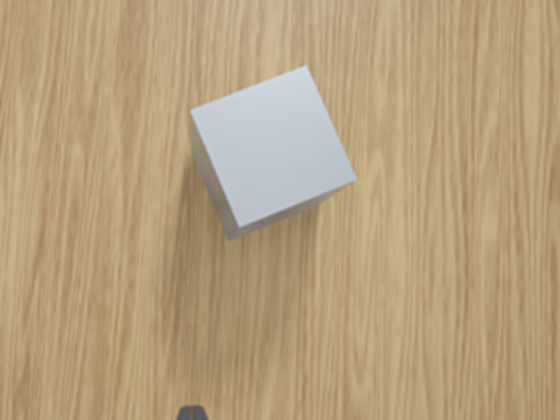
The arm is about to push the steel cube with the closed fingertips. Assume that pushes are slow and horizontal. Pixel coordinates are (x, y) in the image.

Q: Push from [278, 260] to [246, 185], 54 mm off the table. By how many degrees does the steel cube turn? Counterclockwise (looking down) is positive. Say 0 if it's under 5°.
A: -19
